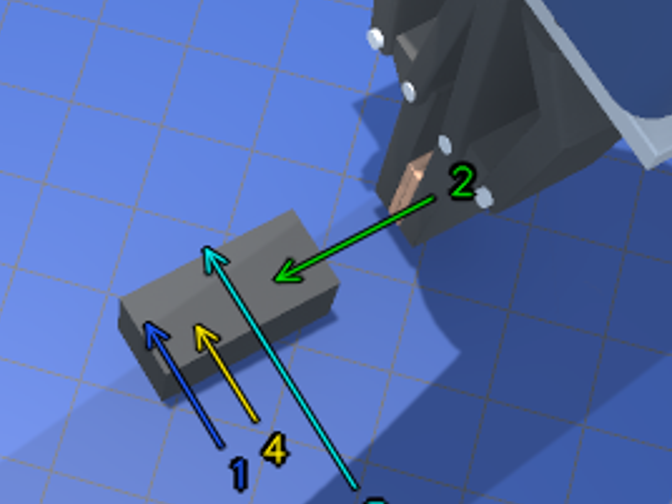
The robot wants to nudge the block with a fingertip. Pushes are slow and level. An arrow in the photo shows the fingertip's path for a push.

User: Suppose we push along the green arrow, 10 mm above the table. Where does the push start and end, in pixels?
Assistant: From [432, 198] to [277, 279]

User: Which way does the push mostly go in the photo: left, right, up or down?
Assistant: left

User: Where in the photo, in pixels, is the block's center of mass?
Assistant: [226, 306]

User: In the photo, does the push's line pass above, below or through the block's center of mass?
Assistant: Through it

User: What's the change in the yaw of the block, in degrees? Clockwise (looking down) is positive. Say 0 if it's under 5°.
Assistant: 0
